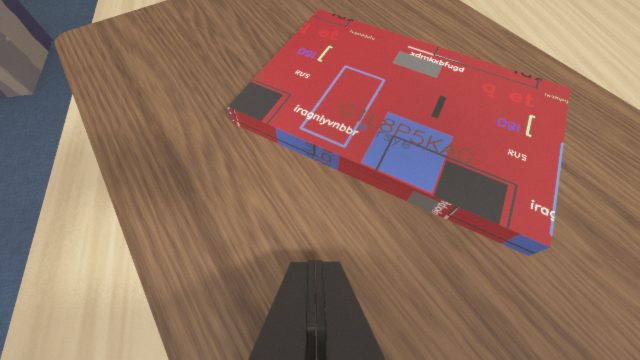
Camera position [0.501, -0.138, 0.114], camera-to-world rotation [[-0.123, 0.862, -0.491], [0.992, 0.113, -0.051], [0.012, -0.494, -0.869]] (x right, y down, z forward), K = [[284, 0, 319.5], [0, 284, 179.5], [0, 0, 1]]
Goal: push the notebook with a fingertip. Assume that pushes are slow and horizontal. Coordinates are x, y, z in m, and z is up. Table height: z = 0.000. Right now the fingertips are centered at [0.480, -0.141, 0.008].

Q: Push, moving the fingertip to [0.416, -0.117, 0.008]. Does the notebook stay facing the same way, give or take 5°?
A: Yes

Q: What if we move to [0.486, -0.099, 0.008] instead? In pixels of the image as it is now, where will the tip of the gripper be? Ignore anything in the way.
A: [434, 308]

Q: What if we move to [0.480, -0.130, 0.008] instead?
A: [344, 279]
